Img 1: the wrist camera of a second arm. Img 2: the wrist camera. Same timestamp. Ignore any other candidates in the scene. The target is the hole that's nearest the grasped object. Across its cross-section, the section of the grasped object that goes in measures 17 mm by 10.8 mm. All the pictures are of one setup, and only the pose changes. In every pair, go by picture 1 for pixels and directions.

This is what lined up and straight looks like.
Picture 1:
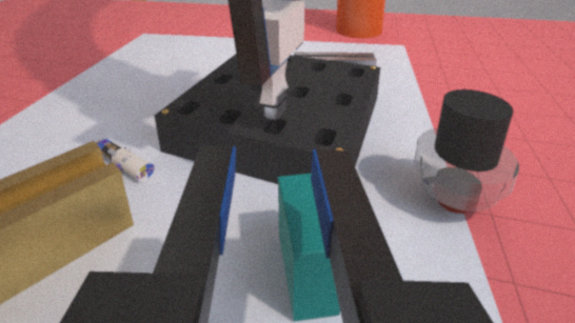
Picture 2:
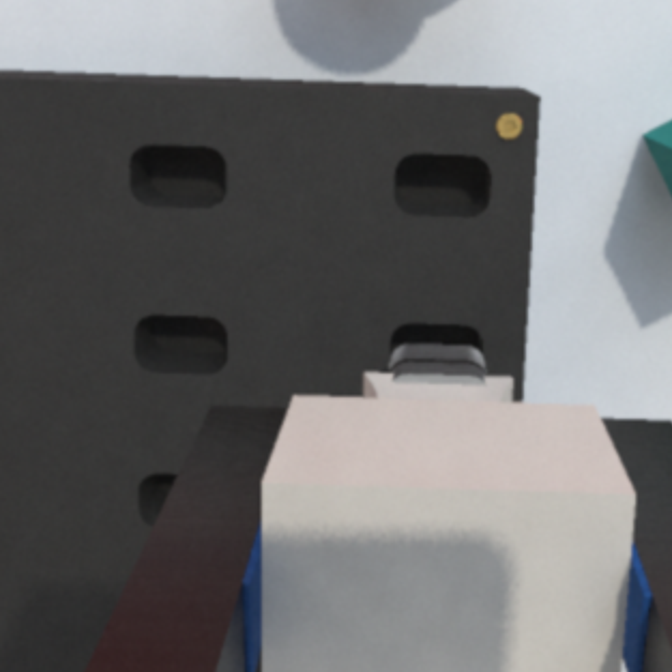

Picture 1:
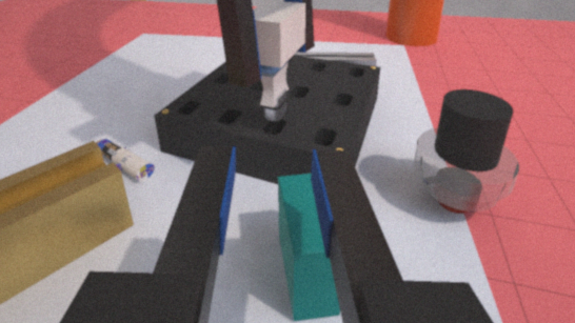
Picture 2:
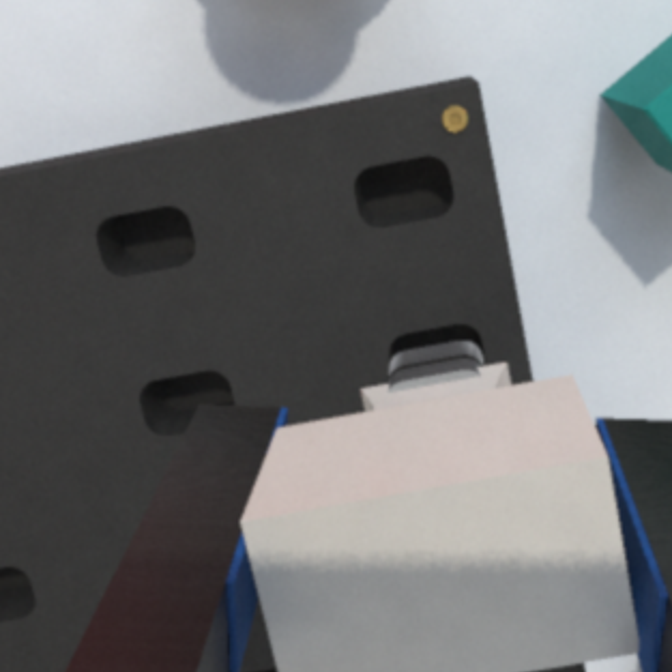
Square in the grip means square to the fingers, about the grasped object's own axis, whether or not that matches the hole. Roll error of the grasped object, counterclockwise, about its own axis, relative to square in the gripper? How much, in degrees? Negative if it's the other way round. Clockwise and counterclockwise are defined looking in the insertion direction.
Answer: +13
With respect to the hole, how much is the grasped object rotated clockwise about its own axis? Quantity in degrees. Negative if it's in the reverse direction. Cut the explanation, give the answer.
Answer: 0
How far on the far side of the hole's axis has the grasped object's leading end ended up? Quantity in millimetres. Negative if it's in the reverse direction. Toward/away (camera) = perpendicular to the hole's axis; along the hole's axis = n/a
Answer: -0.1
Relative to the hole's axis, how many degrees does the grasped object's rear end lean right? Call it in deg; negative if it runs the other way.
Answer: 0
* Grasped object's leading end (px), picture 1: (275, 114)
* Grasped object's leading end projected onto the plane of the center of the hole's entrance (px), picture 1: (275, 126)
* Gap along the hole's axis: 8.8 mm

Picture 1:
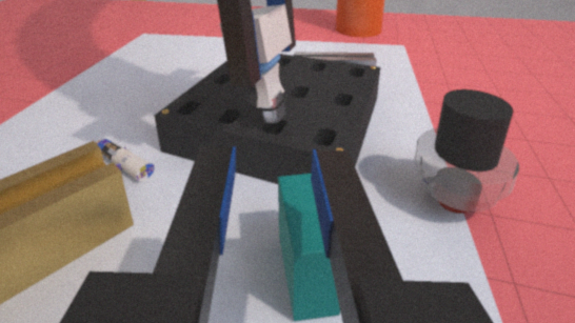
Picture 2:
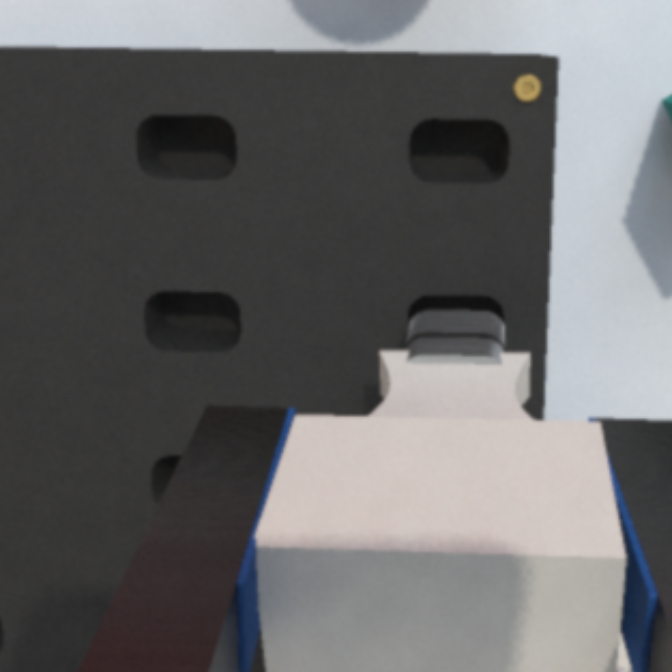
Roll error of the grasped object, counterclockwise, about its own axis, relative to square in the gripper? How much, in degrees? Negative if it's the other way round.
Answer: +3
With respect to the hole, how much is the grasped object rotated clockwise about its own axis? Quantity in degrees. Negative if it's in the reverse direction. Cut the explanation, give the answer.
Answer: -2
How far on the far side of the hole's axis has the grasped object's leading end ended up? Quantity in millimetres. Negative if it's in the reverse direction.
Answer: -0.1
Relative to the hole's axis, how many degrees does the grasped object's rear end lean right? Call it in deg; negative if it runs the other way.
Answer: -9
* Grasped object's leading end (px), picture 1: (275, 117)
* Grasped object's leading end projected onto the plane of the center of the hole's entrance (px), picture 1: (275, 126)
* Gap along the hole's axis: 6.5 mm

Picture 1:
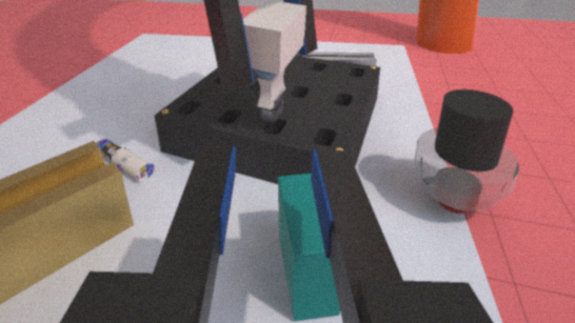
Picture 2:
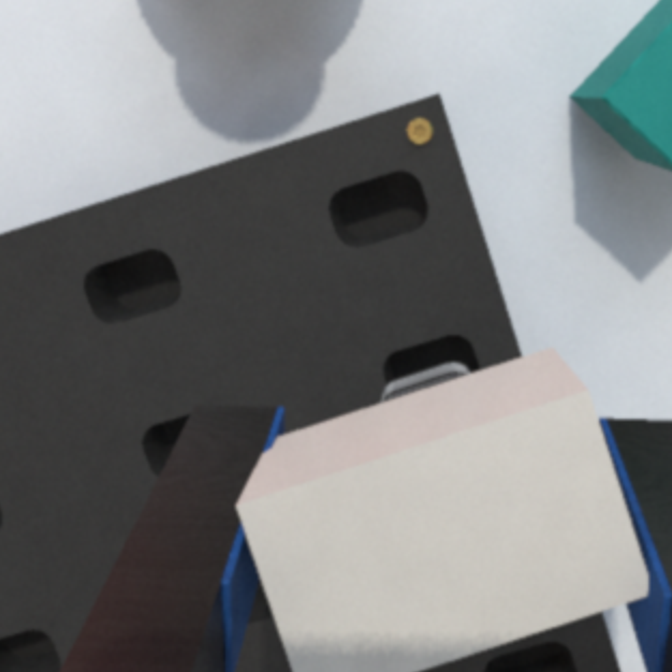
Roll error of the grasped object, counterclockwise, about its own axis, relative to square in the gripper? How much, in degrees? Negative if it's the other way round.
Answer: +20
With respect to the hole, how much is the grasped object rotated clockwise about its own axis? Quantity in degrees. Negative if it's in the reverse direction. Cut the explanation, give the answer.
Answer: 0
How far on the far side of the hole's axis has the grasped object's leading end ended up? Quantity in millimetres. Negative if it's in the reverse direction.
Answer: +1.9
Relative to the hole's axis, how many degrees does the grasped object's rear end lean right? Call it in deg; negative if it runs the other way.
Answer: +2
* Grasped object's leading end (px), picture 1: (271, 113)
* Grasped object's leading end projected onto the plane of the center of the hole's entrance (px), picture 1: (271, 124)
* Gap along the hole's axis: 8.0 mm

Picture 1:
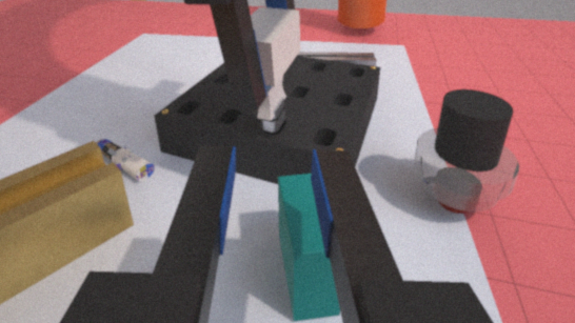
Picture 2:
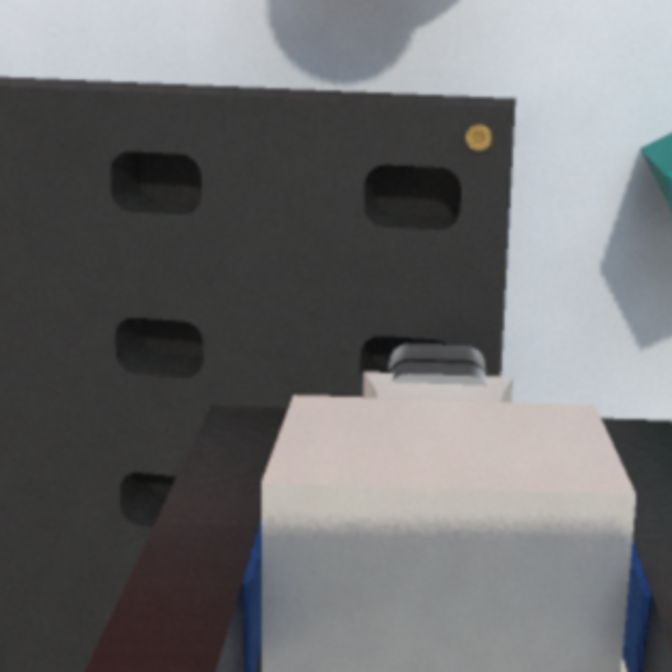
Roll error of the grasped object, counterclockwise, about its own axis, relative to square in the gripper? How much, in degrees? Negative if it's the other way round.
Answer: 0
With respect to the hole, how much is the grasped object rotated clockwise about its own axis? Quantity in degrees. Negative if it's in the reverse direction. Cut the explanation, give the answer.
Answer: 0
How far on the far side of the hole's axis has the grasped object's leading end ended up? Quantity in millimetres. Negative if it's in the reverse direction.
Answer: -6.7
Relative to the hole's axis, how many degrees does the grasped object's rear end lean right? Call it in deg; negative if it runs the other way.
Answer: -3
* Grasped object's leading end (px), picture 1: (273, 123)
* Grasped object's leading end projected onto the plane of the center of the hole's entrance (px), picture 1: (273, 132)
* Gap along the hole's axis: 6.5 mm
